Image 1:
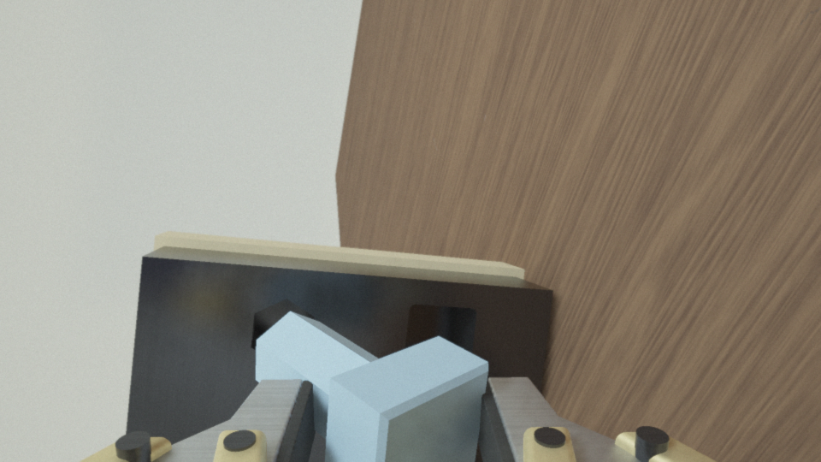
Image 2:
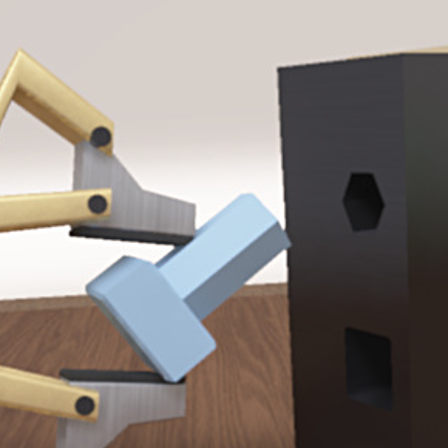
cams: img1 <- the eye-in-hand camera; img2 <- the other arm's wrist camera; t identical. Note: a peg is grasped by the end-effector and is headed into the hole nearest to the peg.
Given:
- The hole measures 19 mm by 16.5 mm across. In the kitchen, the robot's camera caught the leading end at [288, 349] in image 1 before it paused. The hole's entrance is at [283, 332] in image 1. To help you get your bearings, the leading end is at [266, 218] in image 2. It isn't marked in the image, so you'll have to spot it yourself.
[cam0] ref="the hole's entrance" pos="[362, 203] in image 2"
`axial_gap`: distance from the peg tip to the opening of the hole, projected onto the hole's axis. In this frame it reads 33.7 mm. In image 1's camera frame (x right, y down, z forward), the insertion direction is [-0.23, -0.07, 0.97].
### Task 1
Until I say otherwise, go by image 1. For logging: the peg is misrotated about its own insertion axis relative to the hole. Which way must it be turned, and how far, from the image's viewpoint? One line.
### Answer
clockwise 8 degrees
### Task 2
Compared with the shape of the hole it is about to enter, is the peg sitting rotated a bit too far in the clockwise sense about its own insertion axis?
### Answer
No
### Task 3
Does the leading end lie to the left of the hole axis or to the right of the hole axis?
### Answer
Right
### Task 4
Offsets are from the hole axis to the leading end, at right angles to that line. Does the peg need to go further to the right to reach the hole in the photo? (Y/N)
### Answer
N
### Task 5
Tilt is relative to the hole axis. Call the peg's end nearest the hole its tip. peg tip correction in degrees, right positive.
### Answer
32
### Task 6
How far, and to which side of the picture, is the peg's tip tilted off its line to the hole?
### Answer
32° to the left
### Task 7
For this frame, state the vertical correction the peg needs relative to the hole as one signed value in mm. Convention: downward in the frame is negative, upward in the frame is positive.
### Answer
-5 mm
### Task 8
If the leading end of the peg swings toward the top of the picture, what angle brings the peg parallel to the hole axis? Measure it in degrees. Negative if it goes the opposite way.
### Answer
-12
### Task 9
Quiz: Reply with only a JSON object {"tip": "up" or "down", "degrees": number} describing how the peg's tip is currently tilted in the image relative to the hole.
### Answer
{"tip": "up", "degrees": 12}
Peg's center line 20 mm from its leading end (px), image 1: [345, 390]
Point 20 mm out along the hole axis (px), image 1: [283, 352]
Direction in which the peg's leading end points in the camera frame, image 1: [-0.70, -0.26, 0.67]
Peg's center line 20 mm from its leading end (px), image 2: [203, 269]
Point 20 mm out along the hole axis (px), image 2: [301, 209]
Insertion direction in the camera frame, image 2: [0.82, -0.15, 0.56]
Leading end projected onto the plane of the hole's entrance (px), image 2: [373, 206]
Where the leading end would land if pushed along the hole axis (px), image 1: [287, 315]
